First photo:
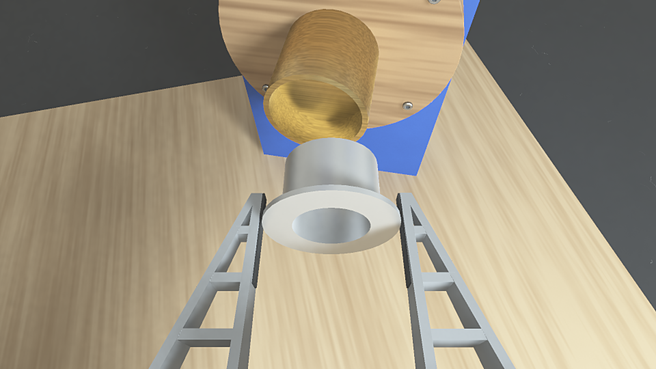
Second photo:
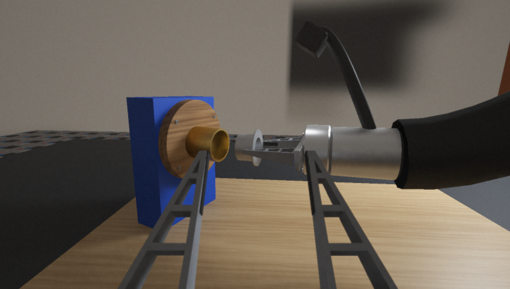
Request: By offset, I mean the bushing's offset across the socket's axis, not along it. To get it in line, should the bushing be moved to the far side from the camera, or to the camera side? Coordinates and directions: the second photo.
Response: To the camera side, 11.1 mm.

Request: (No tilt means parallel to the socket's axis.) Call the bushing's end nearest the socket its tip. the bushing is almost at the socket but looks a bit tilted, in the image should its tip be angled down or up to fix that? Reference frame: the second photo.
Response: its tip should be angled up.

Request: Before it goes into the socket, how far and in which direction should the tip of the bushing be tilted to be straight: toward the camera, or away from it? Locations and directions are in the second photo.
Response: 9.3° away from the camera

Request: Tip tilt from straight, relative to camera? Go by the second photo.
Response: 9.3° toward the camera.

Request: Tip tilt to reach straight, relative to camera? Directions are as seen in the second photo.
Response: 9.3° away from the camera.

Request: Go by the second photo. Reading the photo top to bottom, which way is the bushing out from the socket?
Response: Toward the top

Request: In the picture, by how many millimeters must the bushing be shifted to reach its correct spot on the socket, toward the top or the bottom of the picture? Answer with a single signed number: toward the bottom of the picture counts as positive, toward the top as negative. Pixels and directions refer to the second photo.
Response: +1.4 mm
